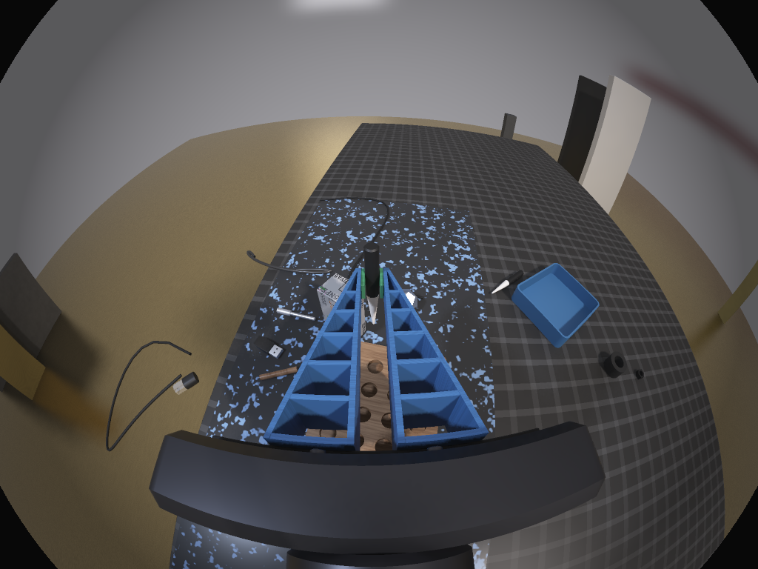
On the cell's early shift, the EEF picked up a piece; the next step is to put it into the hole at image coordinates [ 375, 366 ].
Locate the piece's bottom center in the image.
(373, 323)
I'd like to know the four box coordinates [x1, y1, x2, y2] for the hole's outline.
[367, 359, 383, 373]
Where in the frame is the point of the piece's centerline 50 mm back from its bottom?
(372, 276)
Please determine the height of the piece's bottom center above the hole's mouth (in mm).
44 mm
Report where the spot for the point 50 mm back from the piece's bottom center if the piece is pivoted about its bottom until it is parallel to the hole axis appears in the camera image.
(372, 278)
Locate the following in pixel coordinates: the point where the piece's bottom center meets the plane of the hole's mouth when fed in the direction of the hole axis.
(374, 350)
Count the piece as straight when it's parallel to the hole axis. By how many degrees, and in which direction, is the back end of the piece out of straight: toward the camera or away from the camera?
2.2°, away from the camera
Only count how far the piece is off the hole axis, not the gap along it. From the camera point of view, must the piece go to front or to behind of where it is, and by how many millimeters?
To front, 17 mm
